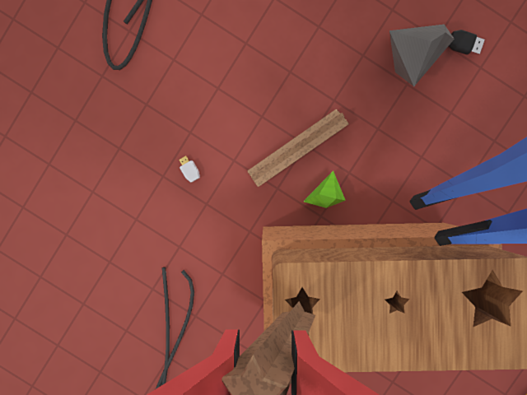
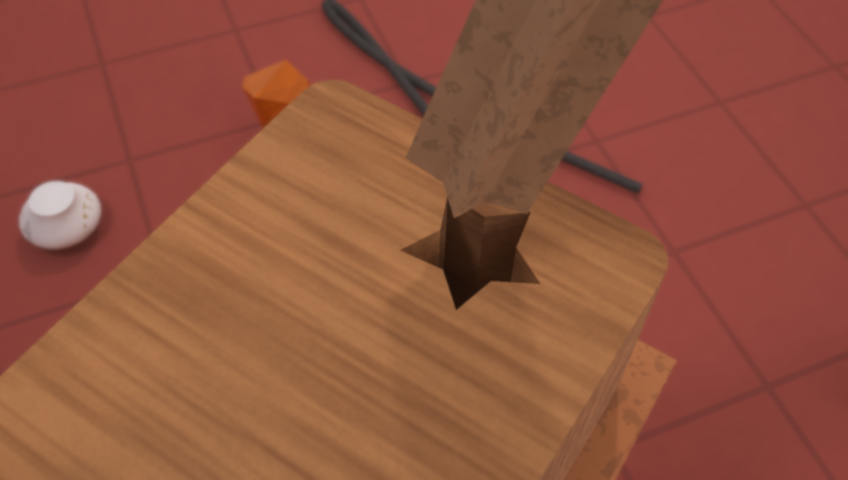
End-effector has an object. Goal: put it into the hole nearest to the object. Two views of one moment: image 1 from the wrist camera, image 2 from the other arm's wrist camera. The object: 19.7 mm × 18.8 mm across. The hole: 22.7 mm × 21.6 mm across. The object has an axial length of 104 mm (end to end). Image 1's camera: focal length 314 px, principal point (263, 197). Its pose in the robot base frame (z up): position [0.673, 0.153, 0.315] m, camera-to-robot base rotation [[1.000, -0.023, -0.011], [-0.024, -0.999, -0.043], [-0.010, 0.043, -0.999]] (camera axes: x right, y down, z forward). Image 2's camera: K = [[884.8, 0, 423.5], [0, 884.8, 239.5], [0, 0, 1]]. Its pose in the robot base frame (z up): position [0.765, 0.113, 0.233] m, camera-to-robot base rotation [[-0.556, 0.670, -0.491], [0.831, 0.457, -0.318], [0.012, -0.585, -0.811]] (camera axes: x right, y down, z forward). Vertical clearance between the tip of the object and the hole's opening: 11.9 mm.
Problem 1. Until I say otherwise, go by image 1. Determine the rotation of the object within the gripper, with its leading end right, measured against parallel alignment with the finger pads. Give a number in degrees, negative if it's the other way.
13
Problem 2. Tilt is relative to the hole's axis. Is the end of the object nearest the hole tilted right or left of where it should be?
right
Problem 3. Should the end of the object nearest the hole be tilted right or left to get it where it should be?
left
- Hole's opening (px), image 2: (475, 248)
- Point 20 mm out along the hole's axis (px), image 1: (306, 318)
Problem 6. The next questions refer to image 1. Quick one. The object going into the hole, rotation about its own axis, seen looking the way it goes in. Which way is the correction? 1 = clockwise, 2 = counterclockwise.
2
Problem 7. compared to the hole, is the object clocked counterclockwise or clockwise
clockwise
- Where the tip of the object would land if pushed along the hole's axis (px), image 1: (297, 311)
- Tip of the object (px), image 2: (470, 175)
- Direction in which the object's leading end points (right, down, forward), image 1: [0.23, 0.17, 0.96]
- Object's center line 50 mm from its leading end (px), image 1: (284, 341)
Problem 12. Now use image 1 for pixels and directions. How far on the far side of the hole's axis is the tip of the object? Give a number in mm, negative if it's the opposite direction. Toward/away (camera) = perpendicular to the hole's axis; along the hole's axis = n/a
2.9
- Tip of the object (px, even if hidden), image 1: (298, 319)
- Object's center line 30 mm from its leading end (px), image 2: (554, 17)
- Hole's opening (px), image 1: (302, 305)
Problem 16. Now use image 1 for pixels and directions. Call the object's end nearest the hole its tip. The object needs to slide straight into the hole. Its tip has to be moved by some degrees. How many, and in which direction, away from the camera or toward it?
15 degrees, toward the camera.
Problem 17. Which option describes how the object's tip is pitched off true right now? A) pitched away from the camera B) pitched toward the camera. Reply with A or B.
A
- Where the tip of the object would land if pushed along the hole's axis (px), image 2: (466, 222)
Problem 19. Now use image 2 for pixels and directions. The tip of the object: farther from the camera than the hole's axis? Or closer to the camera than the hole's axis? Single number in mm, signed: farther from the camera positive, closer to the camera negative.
4.9
